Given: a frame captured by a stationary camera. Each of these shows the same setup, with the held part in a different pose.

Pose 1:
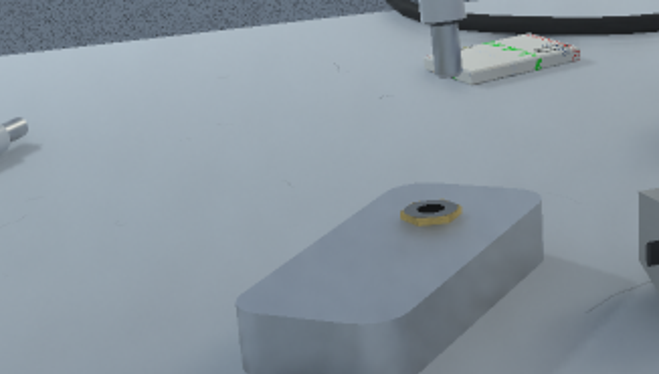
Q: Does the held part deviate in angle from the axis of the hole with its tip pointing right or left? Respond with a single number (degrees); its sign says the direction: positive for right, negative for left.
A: 2.6
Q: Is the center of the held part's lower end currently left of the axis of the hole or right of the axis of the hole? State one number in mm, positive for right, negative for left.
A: 5
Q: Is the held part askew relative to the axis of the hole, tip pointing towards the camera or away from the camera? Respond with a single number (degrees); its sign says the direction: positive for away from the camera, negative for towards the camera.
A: -10.2
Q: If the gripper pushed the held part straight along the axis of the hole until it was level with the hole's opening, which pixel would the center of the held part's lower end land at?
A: (457, 219)

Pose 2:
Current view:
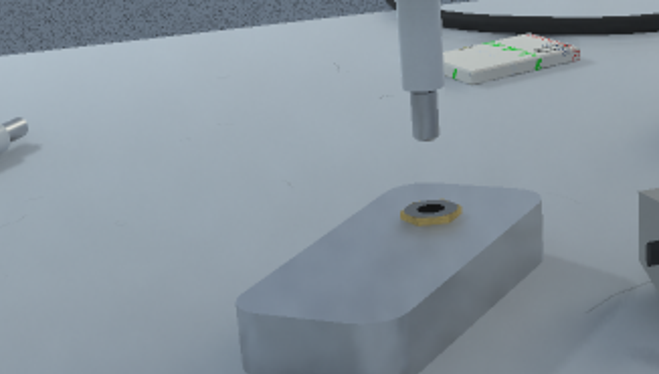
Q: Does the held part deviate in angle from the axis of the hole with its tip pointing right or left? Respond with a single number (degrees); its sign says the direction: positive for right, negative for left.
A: 0.0
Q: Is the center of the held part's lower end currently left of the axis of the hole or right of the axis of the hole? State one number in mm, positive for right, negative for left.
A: 0
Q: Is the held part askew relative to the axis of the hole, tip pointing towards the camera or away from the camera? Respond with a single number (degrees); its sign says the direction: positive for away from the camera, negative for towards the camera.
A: 0.0
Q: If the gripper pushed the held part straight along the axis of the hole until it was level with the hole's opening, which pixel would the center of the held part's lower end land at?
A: (430, 208)

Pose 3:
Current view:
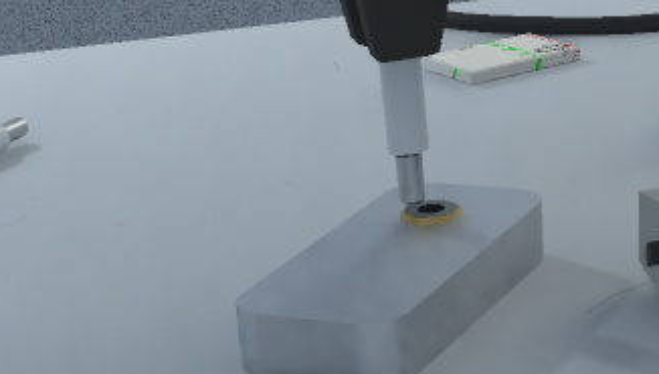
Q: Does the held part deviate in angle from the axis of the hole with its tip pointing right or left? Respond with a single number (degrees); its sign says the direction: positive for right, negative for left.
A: 1.6
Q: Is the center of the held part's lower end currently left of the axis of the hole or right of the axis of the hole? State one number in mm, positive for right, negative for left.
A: -4
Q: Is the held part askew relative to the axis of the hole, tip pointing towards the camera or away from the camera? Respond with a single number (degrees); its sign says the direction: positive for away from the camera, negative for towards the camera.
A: -5.5
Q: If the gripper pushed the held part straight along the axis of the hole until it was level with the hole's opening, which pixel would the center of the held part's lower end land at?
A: (413, 211)

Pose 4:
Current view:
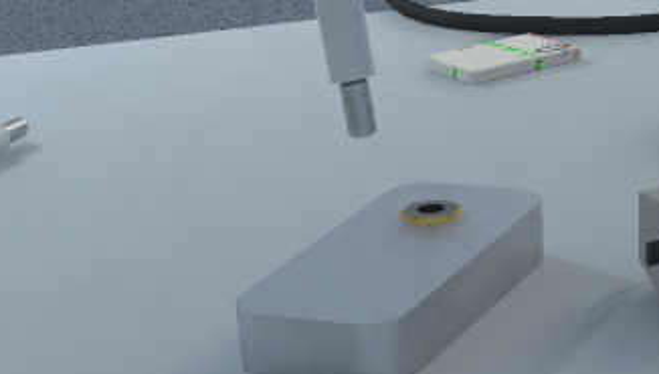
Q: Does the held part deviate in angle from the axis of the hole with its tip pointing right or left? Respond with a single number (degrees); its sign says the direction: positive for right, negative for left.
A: 6.3
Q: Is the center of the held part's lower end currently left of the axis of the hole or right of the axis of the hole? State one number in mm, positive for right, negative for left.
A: -12
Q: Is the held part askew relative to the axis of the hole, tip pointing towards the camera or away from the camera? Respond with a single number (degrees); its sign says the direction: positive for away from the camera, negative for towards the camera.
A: -8.1
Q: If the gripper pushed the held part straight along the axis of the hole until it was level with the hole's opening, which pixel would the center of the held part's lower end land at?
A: (373, 261)

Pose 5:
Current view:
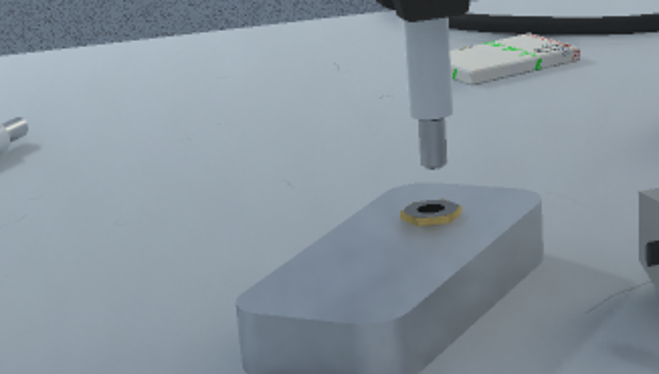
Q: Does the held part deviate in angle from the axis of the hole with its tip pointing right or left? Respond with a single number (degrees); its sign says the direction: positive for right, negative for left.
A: -0.3
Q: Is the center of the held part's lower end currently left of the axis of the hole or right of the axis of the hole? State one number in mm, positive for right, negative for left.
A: 1
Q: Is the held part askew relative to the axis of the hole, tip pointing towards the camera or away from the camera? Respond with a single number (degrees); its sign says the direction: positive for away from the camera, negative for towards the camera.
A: 0.0
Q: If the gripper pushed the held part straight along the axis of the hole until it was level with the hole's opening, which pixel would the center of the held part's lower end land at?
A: (437, 214)

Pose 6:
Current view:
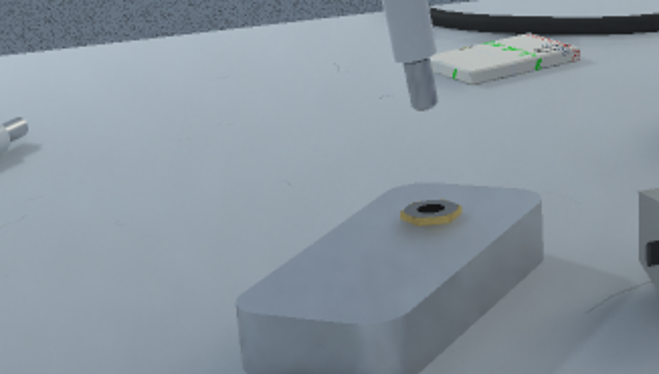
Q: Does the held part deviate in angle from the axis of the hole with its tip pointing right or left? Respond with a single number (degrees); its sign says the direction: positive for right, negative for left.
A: 7.2
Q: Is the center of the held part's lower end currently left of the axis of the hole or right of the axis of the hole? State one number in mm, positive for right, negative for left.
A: 0
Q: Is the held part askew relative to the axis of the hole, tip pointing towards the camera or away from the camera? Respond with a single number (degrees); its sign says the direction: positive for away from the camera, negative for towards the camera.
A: 2.0
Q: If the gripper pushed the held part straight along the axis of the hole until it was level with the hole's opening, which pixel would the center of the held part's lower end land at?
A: (432, 211)

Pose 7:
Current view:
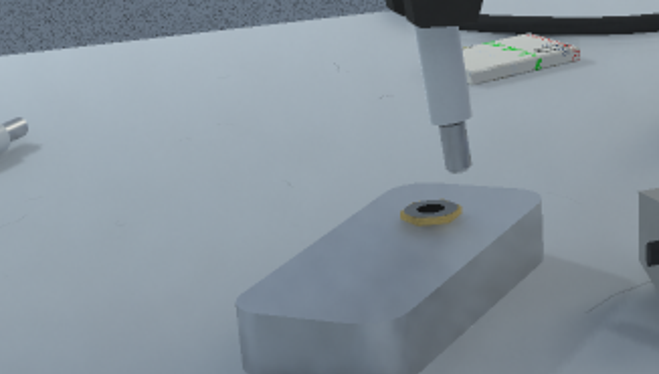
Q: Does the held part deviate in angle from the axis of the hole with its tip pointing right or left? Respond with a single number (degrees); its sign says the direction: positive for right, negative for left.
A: 5.7
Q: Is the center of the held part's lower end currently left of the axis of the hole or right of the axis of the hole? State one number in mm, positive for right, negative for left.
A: 6
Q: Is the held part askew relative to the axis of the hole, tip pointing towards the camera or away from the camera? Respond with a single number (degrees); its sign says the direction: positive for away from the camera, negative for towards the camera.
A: -1.5
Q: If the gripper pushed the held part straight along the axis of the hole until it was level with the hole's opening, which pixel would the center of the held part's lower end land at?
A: (461, 204)

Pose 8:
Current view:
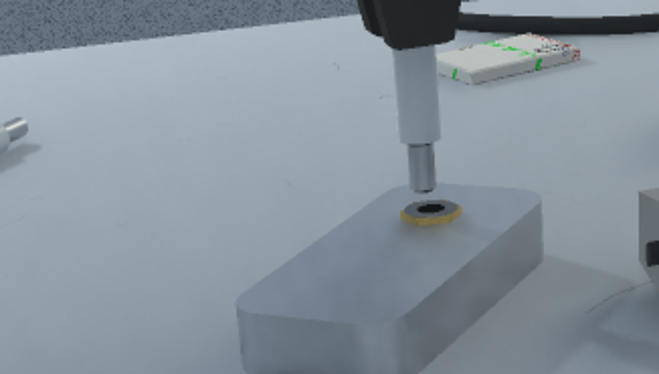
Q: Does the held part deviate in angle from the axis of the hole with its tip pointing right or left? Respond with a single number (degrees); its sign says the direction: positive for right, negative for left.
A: 0.3
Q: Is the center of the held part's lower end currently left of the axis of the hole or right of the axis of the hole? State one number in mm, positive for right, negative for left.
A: -1
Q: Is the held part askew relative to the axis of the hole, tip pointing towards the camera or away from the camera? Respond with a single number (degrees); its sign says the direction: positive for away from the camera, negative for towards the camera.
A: -1.4
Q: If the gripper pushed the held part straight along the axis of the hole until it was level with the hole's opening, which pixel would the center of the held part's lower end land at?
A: (424, 206)
